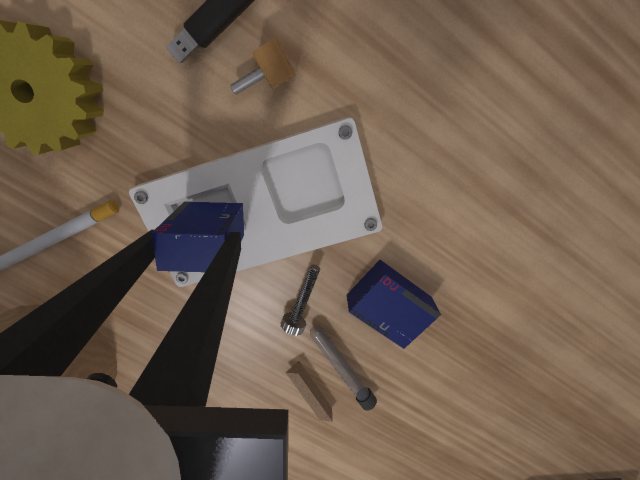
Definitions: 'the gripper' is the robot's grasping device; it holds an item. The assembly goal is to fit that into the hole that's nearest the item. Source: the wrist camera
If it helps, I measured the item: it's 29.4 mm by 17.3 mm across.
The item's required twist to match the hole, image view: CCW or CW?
CCW

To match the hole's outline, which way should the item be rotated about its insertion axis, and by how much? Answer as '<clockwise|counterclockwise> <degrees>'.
counterclockwise 19

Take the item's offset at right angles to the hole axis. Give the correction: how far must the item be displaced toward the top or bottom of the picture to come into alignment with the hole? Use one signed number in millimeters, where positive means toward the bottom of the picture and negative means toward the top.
-1.0 mm

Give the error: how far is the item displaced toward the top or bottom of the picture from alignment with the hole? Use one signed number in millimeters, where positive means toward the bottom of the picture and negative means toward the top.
+1.0 mm

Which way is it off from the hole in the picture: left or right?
Right
